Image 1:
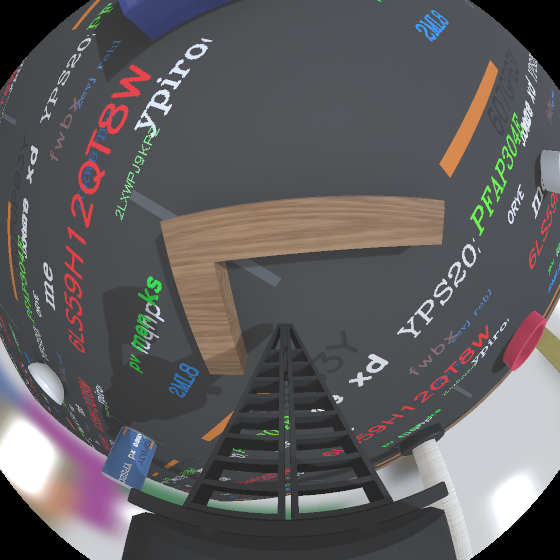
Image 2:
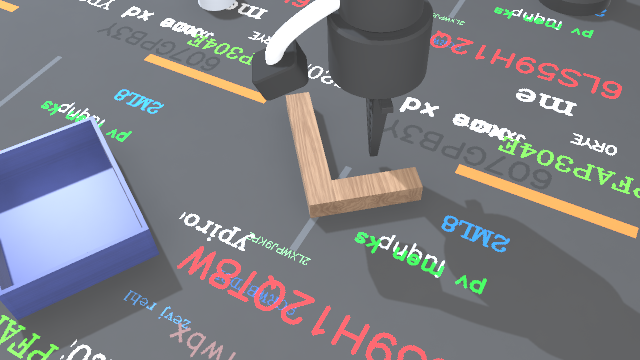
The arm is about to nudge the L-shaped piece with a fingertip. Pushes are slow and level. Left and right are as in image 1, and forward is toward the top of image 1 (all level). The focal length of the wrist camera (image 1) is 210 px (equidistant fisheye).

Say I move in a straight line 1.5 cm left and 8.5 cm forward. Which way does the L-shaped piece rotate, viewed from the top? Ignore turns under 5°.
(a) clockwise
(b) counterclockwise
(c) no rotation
c

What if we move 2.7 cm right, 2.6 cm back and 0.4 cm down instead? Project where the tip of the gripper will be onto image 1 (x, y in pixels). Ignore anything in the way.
(324, 354)

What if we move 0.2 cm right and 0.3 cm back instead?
(287, 332)
